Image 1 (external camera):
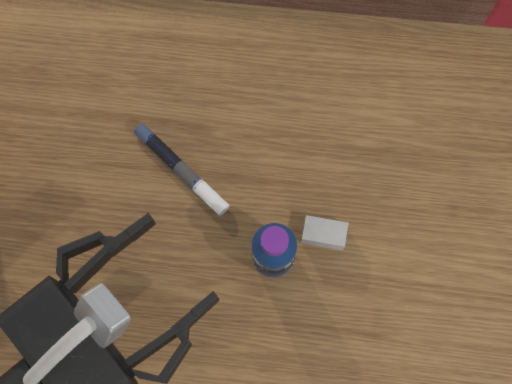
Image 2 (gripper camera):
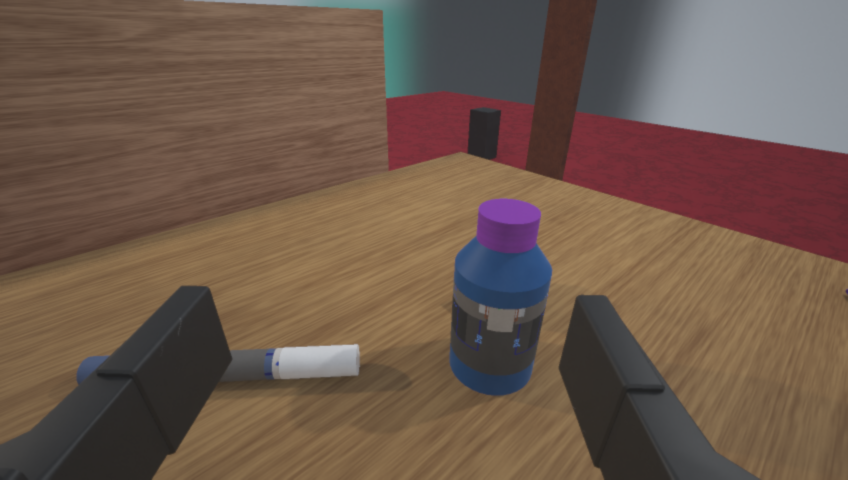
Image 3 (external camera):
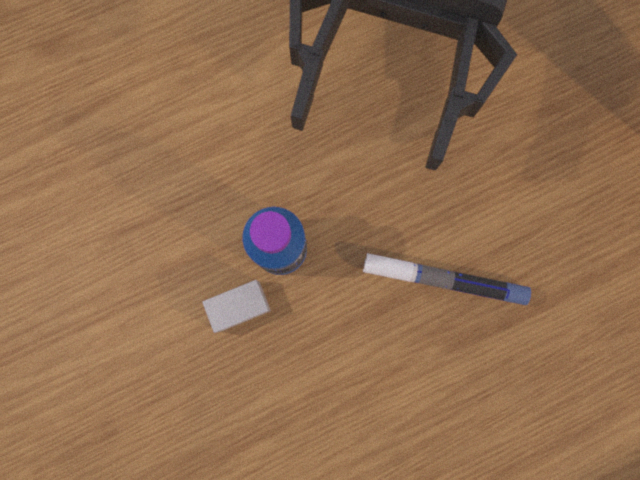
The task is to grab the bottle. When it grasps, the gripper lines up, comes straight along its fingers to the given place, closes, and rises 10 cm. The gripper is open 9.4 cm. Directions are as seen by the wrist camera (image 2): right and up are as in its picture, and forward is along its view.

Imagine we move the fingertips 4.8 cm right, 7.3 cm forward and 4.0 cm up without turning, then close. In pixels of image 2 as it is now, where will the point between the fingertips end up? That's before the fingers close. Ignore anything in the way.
(509, 206)

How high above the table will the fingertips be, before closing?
9.6 cm

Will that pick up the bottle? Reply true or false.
true

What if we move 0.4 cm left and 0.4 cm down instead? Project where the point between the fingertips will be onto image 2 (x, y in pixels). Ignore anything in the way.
(379, 344)

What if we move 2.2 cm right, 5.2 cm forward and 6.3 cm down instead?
(457, 453)
